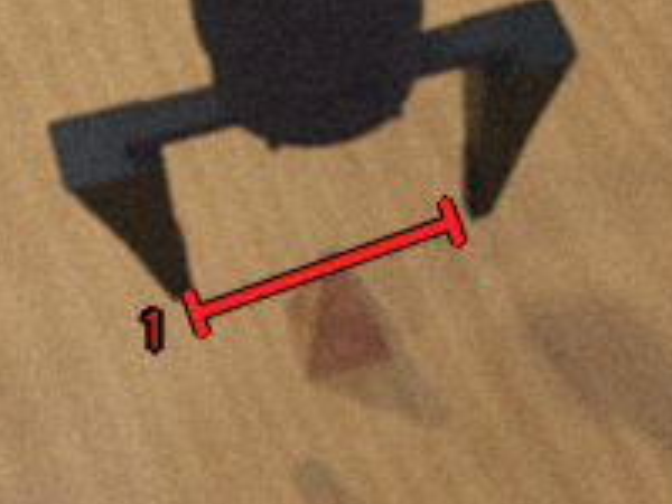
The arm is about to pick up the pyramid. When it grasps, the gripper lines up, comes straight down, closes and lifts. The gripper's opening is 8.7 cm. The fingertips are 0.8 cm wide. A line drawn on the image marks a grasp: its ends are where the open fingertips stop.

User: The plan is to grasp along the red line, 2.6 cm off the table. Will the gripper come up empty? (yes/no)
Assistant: no
